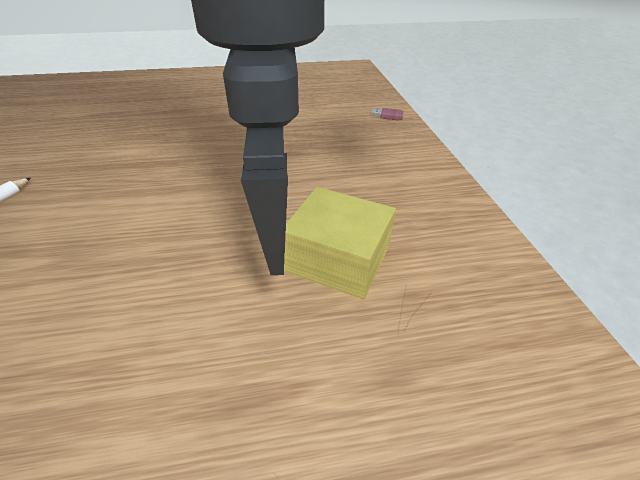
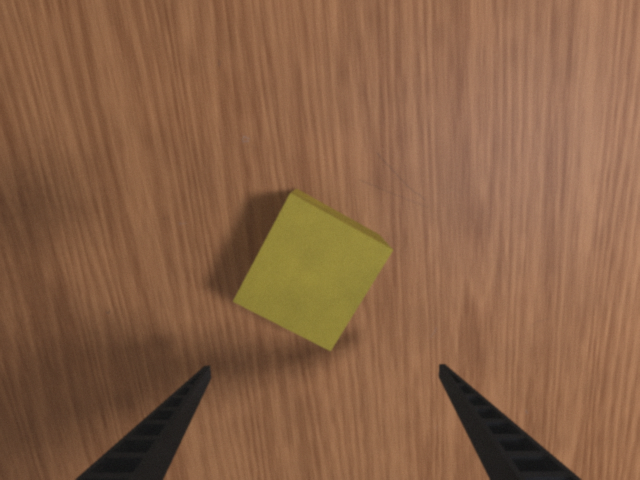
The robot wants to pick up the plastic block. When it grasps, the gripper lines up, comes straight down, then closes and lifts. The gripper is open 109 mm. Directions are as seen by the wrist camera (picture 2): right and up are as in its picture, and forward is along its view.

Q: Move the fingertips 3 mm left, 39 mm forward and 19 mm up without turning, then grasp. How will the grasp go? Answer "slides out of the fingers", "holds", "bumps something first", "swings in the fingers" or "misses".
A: slides out of the fingers
